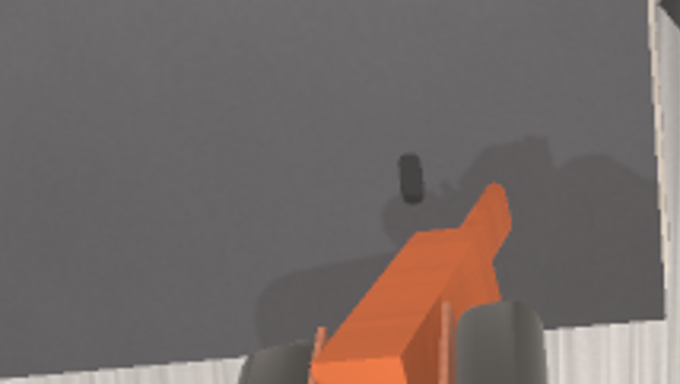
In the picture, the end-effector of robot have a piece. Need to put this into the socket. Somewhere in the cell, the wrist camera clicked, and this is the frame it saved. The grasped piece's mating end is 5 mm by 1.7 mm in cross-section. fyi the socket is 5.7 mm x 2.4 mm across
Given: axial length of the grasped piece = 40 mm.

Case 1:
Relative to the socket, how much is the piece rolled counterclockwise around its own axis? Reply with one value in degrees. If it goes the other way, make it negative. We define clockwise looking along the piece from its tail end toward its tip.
7
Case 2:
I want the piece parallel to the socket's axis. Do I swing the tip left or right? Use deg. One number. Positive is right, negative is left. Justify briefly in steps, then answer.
Tip at x=500, y=206
30 mm back along its center line: x=407, y=353
If it were straight, that would be at x=505, y=350
The difference has a component of 97.4 px left
At about 13.07 px/mm, that's 97.4 / 13.07 = 7.5 mm
Its tail end leans asin(7.5 / 30) = 14° that way, so its tip points right
Answer: -14
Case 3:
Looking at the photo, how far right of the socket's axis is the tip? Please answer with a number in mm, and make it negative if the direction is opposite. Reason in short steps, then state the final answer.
Tip at x=500, y=206, socket at x=411, y=179
Gap along the axis ≈ 20.9 mm
Pushed straight in, it lands at x=497, y=131
Its miss has a component of 84.5 px right
Scale that way ≈ 9.75 px/mm
Offset = 84.5 / 9.75 = 8.7 mm
Answer: 8.7
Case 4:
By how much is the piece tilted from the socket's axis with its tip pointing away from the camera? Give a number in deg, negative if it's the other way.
-2
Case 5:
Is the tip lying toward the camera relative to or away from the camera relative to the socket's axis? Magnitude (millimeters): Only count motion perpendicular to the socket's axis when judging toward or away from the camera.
5.5 mm toward
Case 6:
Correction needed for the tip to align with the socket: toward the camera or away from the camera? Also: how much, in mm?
5.5 mm away
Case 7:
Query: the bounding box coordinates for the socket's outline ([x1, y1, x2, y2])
[397, 153, 424, 204]
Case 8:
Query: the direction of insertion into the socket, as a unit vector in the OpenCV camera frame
[0.01, -0.42, 0.91]
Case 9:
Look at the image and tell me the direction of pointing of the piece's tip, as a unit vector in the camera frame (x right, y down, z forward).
[0.26, -0.43, 0.86]
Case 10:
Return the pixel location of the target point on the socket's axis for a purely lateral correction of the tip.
x=404, y=258
